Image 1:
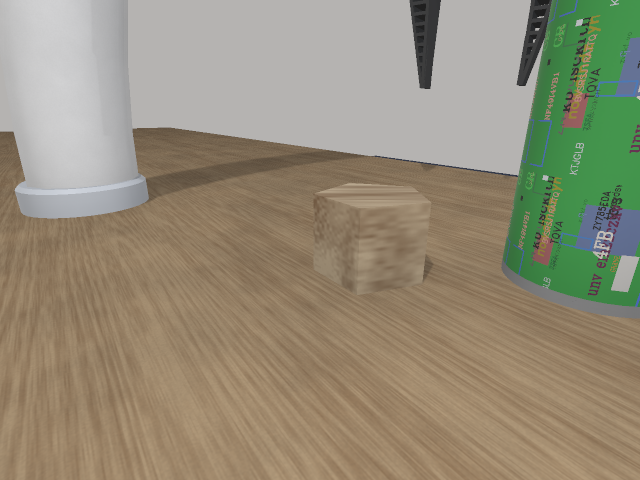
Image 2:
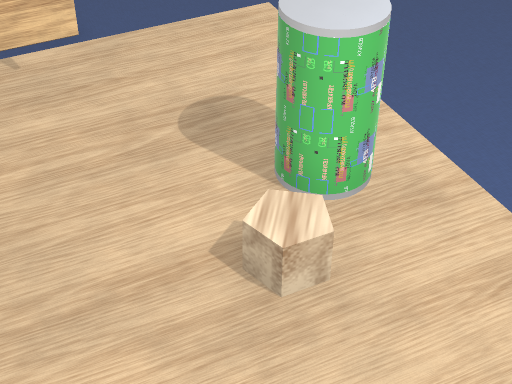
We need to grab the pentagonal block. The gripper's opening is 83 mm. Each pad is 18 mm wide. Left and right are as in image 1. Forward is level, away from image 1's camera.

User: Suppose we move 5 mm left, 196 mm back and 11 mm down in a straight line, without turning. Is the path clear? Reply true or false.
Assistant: true
